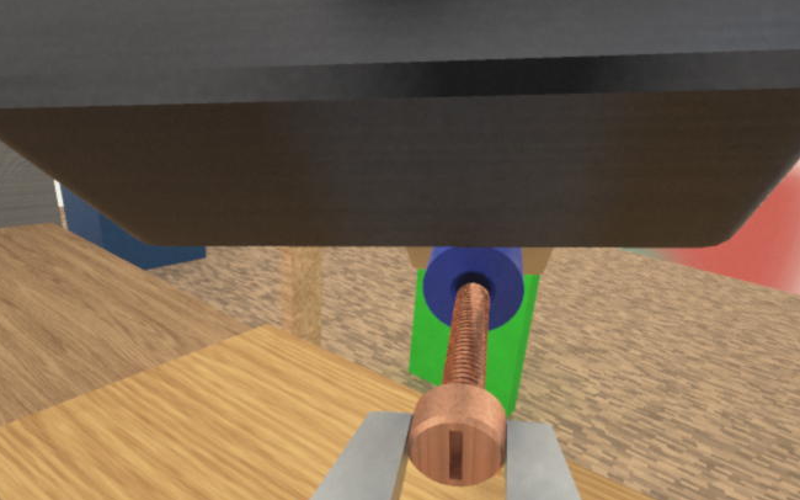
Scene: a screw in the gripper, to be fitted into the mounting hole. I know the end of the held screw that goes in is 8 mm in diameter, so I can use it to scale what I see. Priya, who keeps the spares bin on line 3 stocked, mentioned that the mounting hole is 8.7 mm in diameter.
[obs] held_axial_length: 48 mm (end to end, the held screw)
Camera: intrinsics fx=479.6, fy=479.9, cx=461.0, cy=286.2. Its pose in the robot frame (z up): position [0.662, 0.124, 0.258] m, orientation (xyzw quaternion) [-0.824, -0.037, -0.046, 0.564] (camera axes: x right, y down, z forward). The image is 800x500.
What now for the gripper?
Shift the screw 2 mm closer to the camera. Then guide it straight in.

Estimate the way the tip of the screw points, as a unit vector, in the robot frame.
[0.05, 0.99, 0.14]

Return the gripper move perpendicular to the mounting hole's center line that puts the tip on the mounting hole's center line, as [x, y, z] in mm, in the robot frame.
[-0.2, -0.2, 1.7]

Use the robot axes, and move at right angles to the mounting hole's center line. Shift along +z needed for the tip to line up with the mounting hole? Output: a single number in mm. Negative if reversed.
2

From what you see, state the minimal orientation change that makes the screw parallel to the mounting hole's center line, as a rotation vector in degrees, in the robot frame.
[0, 0, 0]

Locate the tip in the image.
[472, 297]

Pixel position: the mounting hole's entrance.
[472, 290]

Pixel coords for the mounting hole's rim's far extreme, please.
[471, 306]

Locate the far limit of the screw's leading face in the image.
[471, 310]

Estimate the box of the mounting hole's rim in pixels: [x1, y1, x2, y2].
[454, 274, 491, 306]

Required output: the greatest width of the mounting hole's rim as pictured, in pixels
37

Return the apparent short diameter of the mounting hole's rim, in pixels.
32

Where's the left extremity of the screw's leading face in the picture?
[456, 295]

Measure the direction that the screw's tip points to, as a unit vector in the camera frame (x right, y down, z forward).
[0.07, -0.48, 0.87]

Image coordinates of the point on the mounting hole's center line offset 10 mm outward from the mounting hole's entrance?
[470, 313]

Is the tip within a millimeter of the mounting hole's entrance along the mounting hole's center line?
yes

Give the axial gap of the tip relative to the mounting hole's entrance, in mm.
0

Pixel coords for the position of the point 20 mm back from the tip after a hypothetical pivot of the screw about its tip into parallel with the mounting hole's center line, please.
[466, 347]

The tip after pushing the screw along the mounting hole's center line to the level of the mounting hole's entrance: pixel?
[472, 296]

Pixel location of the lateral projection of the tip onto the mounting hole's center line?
[472, 291]
